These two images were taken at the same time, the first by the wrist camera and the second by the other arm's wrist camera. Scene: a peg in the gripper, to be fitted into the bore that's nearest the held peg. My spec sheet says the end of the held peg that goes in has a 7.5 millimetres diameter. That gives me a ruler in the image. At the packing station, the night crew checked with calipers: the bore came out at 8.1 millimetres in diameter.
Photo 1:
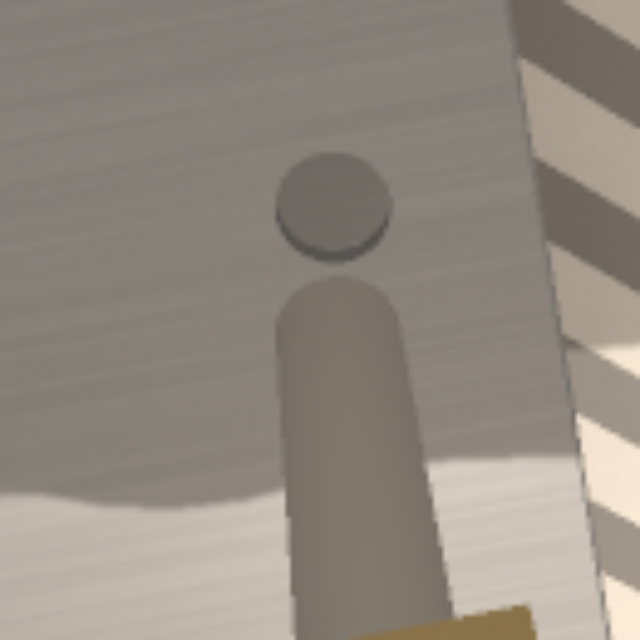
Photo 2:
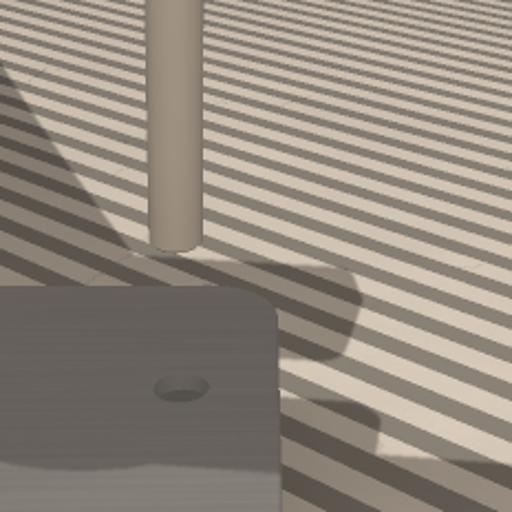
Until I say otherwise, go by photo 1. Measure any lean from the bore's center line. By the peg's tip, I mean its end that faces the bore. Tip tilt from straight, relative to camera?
2° toward the camera.
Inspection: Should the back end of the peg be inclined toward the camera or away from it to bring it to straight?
The back end should be inclined 2° toward the camera.
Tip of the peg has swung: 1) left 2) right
1
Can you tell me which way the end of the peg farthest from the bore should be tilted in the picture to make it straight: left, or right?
Left
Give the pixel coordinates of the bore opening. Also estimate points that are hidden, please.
(333, 208)
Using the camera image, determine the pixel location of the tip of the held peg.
(337, 331)
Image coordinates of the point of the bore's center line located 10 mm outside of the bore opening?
(335, 255)
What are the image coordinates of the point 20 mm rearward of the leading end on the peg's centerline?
(356, 482)
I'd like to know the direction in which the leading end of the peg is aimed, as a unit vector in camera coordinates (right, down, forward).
[-0.13, -0.46, 0.88]
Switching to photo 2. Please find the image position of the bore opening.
(181, 387)
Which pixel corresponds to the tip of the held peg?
(175, 242)
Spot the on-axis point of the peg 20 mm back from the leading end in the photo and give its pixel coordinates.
(174, 106)
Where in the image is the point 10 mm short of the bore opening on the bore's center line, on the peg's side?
(178, 327)
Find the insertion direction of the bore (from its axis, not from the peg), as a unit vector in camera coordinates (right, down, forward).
[-0.02, 0.91, 0.42]
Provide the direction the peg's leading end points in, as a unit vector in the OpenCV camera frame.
[-0.05, 0.89, 0.45]
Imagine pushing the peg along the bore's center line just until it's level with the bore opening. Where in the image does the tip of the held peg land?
(180, 388)
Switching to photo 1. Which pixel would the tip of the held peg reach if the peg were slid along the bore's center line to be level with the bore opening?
(333, 209)
